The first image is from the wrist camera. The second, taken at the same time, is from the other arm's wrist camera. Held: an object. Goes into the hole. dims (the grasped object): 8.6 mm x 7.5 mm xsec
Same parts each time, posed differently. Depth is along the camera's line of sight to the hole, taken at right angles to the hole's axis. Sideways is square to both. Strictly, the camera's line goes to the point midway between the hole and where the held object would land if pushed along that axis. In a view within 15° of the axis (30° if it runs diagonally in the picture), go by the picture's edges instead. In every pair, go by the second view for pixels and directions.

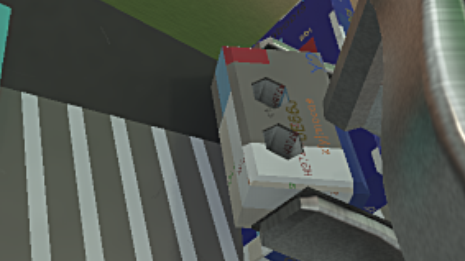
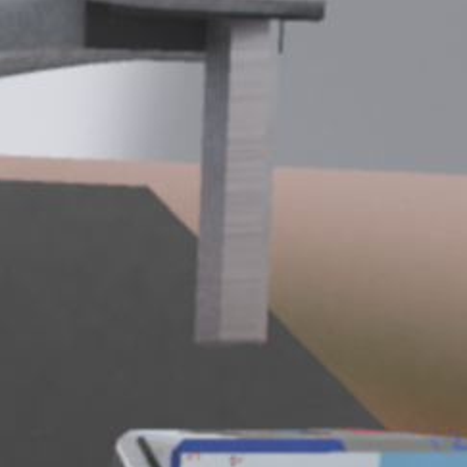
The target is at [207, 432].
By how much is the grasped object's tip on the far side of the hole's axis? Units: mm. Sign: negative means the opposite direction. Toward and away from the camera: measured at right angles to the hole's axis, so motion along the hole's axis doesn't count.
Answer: -8.7
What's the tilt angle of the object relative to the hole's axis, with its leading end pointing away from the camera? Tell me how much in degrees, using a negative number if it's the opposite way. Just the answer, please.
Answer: -2
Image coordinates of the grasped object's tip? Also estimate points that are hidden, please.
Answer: [229, 346]
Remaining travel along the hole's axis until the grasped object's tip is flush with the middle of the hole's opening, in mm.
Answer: 11.8 mm

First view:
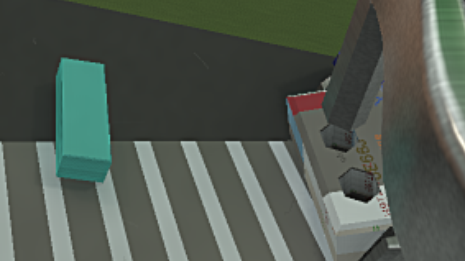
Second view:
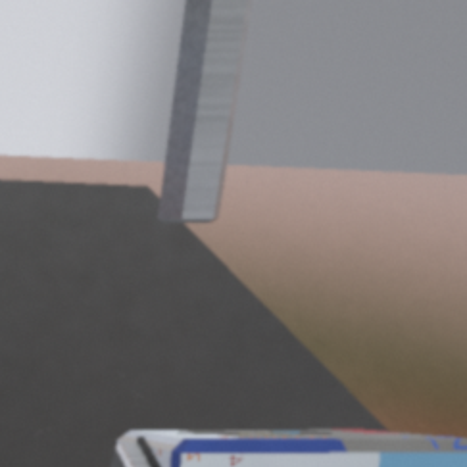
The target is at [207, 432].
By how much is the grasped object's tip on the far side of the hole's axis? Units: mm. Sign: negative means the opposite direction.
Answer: 3.0
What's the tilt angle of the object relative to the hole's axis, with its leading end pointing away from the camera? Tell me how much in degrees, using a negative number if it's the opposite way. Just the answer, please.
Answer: 13
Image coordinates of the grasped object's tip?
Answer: [187, 221]
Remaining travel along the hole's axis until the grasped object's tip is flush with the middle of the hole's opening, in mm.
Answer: 30.1 mm

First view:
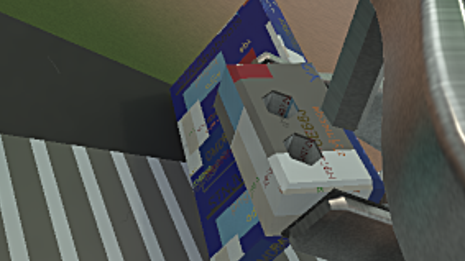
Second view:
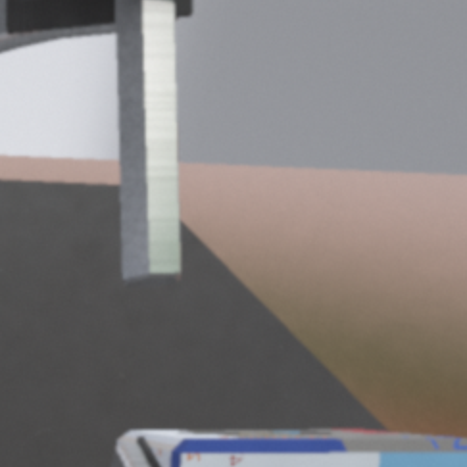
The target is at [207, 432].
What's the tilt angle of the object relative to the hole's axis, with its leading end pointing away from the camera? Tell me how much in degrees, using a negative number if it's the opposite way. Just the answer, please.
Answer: -4
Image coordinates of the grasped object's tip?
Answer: [152, 282]
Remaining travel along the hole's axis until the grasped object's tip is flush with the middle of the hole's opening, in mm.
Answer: 21.2 mm

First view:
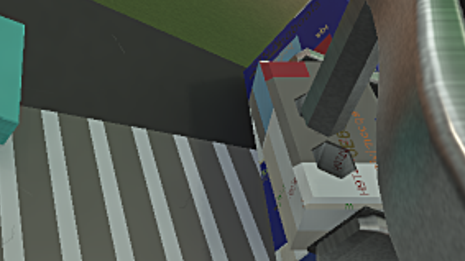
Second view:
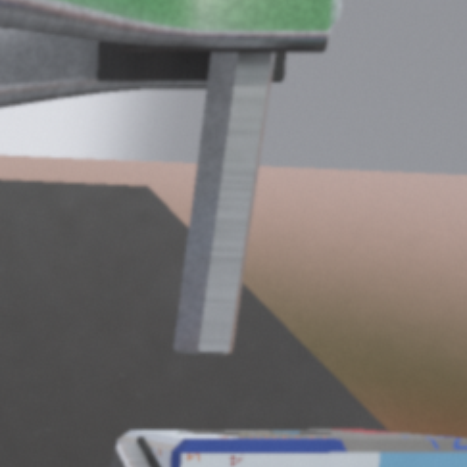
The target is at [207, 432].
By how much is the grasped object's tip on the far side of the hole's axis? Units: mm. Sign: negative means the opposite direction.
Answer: 4.9
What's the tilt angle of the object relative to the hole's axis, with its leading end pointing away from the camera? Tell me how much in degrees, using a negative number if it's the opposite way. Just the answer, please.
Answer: 5
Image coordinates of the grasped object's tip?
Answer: [202, 353]
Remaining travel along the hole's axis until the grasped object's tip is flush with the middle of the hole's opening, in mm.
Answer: 11.4 mm

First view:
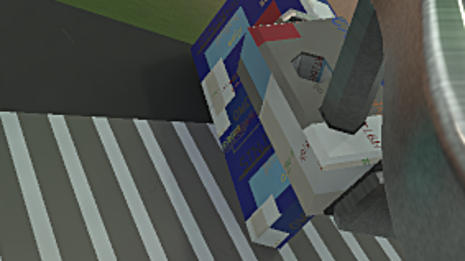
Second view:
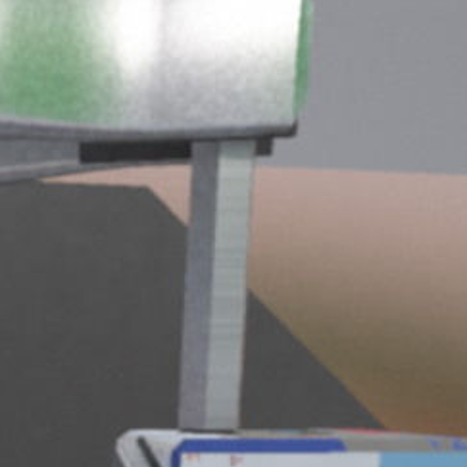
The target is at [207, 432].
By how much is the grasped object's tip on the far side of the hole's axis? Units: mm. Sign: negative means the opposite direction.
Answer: -0.1
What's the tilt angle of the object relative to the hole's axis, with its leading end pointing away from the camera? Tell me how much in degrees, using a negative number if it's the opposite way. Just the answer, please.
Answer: 0
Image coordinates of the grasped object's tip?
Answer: [208, 431]
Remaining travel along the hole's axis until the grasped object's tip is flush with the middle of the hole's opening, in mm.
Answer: 0.2 mm
